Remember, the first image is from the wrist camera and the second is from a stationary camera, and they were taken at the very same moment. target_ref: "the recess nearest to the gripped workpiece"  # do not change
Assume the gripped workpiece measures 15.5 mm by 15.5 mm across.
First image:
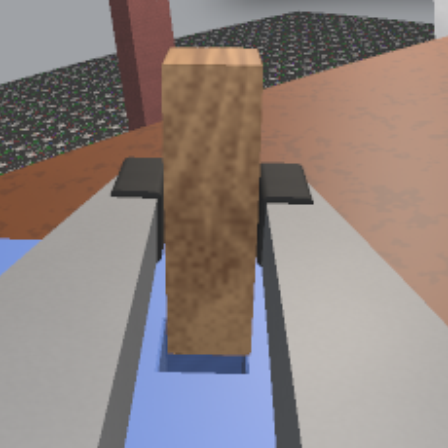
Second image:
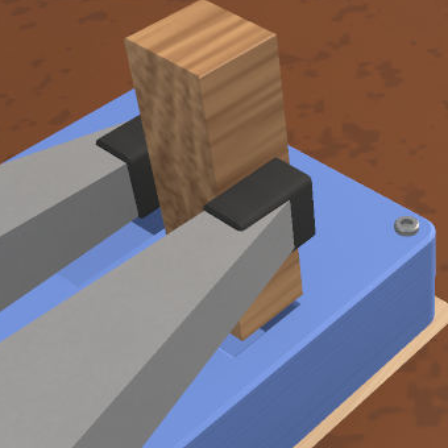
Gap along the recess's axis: 2.1 mm
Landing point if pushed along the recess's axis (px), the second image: (243, 307)
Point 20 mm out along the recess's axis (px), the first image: (204, 256)
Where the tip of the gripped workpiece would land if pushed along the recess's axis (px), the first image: (209, 340)
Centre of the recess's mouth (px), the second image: (233, 308)
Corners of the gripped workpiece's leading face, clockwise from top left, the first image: (173, 309), (248, 311), (250, 356), (167, 354)
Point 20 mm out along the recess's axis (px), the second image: (218, 226)
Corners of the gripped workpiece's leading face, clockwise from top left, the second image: (181, 303), (242, 259), (303, 295), (242, 342)
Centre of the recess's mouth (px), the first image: (203, 345)

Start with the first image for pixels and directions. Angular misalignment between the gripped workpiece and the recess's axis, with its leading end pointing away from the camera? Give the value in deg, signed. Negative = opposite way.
-1

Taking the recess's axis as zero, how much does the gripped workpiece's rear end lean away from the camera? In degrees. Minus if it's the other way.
1
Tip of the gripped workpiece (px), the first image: (209, 332)
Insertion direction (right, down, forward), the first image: [0.00, 0.90, 0.43]
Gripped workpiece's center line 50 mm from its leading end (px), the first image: (212, 78)

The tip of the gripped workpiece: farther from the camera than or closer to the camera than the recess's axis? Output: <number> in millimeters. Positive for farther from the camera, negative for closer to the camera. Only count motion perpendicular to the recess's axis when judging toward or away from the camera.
1.5
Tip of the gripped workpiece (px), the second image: (242, 299)
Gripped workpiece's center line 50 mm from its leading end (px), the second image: (204, 58)
